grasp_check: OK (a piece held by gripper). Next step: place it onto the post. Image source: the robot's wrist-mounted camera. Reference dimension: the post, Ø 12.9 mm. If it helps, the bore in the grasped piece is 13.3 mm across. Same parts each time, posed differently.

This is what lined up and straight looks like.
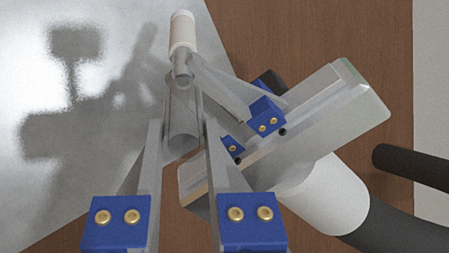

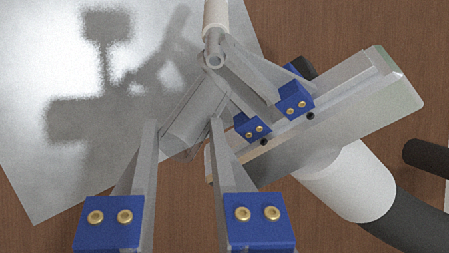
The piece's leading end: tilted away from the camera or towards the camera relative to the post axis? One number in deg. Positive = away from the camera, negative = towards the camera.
-11

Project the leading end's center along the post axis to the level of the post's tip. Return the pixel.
[214, 60]

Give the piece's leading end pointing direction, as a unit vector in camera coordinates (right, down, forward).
[0.48, -0.62, 0.63]

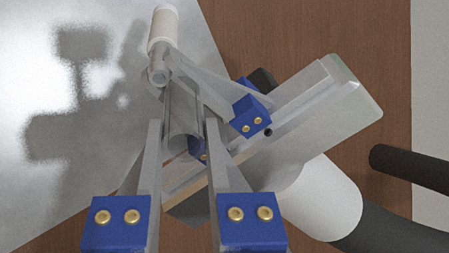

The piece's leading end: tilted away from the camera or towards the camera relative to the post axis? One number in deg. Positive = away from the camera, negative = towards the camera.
0

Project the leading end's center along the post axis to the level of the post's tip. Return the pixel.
[183, 92]

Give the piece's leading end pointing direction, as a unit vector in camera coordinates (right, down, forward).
[-0.01, -0.51, 0.86]
